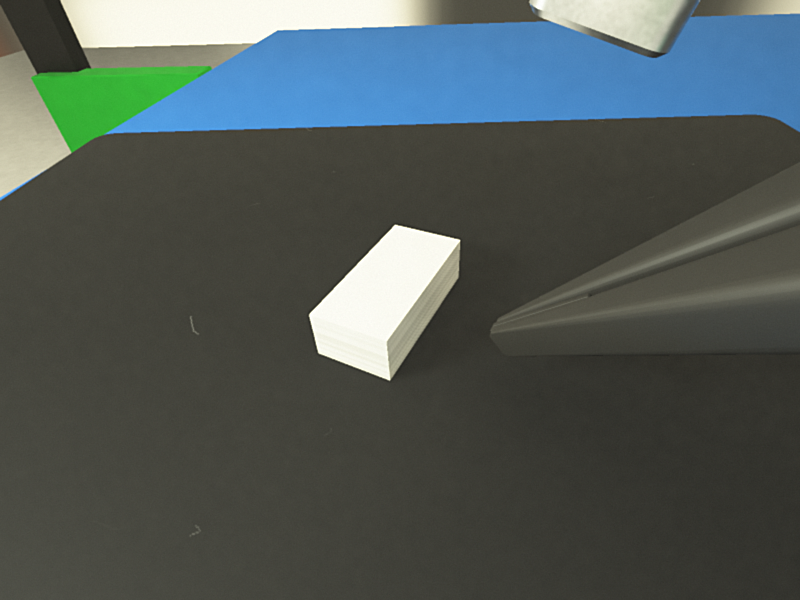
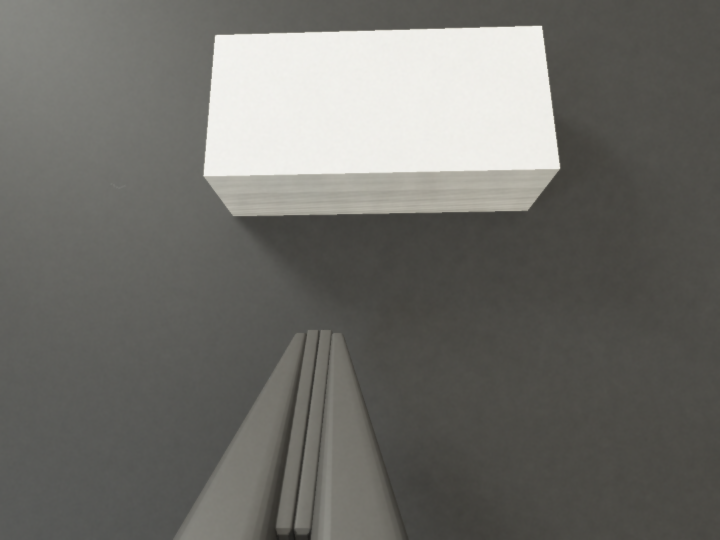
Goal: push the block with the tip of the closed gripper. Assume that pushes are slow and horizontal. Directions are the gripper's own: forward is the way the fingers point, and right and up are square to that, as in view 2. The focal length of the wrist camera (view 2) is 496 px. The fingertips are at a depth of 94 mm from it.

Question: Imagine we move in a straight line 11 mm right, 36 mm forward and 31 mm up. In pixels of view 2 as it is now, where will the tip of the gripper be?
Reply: [379, 127]

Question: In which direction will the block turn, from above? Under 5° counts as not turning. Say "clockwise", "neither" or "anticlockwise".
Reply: neither

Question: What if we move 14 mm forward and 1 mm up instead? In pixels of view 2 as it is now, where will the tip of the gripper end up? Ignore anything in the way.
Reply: [325, 302]

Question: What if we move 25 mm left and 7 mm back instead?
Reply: [178, 378]

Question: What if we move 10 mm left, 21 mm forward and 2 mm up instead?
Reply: [283, 279]

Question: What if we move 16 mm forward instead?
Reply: [328, 299]
